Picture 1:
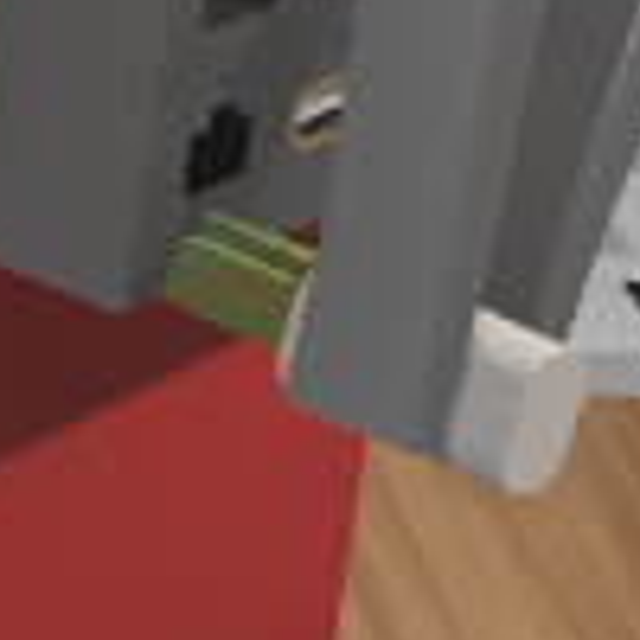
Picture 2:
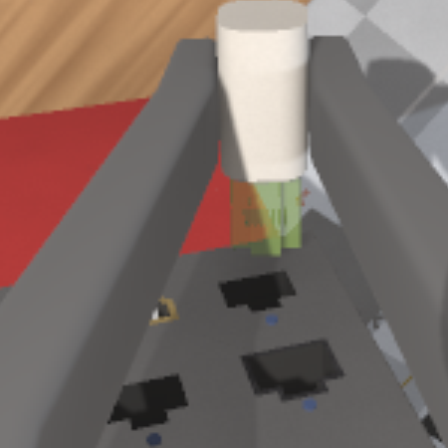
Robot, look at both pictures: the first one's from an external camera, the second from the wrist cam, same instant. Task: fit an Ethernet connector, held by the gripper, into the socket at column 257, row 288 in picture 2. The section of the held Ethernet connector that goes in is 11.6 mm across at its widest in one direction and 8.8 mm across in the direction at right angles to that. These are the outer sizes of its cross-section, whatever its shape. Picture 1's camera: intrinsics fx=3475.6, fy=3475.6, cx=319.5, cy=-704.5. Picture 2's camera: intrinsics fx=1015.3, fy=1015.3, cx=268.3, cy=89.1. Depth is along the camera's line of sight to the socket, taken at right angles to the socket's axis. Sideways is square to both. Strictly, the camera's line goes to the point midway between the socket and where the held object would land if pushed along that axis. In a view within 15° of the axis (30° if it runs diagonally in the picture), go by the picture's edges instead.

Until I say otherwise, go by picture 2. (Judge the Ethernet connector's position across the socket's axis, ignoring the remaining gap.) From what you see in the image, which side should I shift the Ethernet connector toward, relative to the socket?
The left
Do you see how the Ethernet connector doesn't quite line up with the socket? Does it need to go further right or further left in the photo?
It needs to go further left.
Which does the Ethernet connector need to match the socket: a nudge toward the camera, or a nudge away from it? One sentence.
It needs a nudge toward the camera.
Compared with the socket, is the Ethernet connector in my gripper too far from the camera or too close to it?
It's too far from the camera.
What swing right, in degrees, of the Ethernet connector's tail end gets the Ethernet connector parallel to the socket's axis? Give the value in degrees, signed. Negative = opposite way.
0
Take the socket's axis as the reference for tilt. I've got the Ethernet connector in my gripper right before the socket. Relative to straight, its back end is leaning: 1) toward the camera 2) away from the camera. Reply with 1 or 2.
2
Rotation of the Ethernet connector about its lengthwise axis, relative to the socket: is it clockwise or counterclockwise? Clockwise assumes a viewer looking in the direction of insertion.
clockwise
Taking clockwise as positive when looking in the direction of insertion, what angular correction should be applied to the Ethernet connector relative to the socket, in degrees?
-15°
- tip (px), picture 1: (199, 266)
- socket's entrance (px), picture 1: (218, 155)
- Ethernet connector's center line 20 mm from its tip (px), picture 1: (360, 338)
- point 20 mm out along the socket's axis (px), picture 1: (380, 216)
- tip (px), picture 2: (265, 238)
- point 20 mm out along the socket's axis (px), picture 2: (255, 187)
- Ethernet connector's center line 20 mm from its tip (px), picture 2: (264, 136)
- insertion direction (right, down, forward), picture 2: [0.01, 0.89, 0.46]
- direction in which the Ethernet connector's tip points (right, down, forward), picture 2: [0.01, 0.91, 0.42]
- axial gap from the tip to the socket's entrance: 2.4 mm
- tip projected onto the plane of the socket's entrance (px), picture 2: (265, 249)
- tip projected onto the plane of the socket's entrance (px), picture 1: (181, 258)
